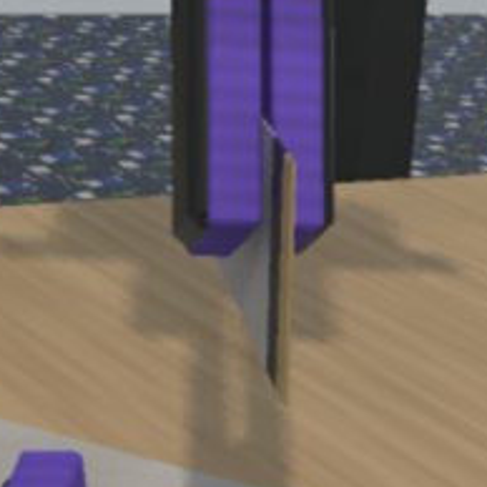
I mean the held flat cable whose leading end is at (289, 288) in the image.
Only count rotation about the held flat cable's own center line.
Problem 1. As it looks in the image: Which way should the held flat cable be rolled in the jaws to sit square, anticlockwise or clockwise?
Clockwise
